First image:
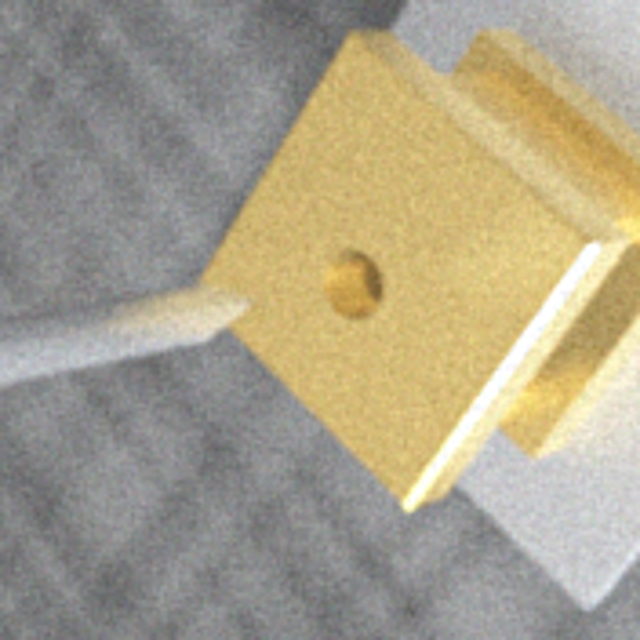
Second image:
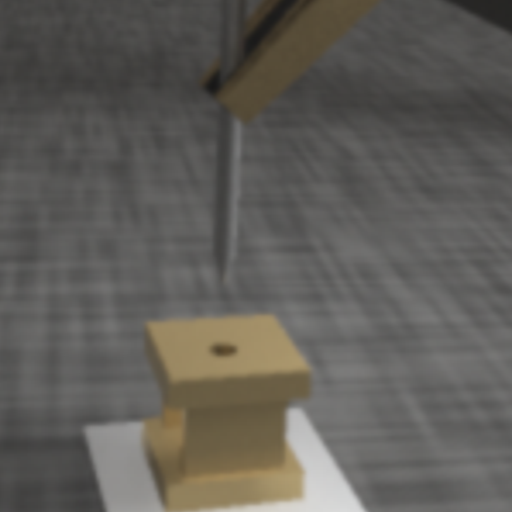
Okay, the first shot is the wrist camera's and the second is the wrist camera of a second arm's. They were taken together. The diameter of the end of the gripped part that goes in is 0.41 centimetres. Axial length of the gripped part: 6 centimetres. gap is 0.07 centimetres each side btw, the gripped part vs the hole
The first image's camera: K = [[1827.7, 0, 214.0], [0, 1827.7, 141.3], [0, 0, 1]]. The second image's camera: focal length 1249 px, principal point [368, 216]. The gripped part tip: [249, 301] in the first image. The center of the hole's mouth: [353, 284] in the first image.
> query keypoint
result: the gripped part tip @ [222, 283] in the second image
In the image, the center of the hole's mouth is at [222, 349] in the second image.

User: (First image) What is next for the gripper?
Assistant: It's lined up and straight, so slide it straight in.

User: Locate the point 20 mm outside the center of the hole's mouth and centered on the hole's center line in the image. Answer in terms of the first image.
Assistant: [194, 317]

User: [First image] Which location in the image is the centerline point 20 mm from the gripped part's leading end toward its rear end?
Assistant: [63, 337]

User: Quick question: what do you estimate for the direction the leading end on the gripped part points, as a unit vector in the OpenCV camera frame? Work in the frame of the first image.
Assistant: [0.60, -0.05, 0.80]

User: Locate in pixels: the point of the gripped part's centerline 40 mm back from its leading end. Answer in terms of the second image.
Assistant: [231, 64]

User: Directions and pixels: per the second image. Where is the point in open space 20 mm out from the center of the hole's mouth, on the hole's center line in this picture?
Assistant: [227, 247]

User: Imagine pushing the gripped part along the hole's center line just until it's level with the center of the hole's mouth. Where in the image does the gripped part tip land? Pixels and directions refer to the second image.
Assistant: [220, 350]

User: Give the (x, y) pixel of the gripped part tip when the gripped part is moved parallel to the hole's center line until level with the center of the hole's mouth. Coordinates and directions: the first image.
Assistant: [348, 280]
